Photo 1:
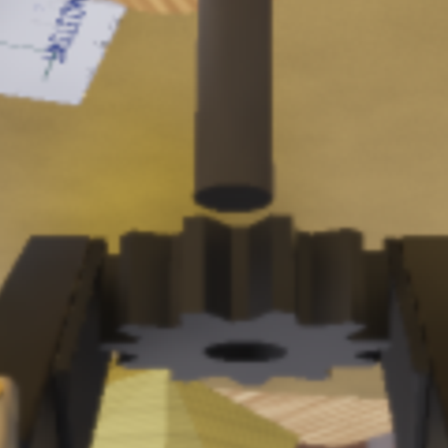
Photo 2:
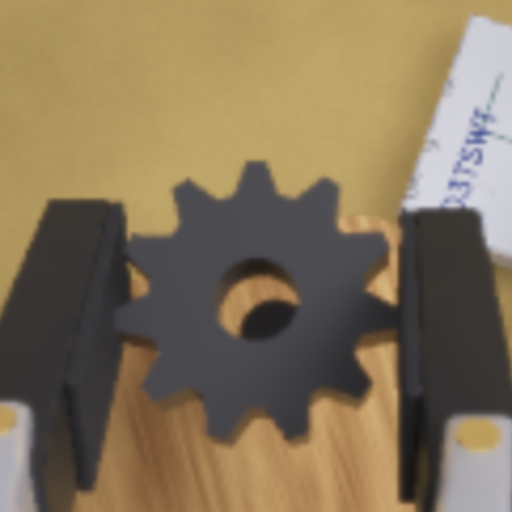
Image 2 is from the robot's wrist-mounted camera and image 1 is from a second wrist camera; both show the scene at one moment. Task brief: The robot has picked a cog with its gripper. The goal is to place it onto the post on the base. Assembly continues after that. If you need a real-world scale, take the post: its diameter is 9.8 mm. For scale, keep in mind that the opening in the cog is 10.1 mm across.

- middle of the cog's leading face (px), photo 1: [245, 263]
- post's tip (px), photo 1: [233, 199]
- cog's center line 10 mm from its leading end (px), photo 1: [245, 343]
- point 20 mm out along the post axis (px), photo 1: [232, 358]
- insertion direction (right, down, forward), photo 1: [0.00, -0.89, 0.45]
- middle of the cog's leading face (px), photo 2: [261, 315]
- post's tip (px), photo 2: [275, 335]
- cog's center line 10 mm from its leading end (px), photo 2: [256, 300]
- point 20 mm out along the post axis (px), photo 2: [268, 307]
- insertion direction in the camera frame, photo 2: [0.02, 0.22, 0.97]
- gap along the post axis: 8 mm
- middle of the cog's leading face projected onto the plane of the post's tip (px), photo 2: [264, 326]
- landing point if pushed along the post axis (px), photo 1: [246, 202]

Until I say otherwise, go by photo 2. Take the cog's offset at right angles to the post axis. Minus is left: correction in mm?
1 mm

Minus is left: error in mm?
-1 mm

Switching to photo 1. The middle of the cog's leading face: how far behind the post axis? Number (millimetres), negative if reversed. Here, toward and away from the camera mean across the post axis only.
1

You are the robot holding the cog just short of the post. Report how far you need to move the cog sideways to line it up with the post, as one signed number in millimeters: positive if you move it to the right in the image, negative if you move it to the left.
-2 mm

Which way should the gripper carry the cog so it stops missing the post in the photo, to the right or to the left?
It should carry it to the left.
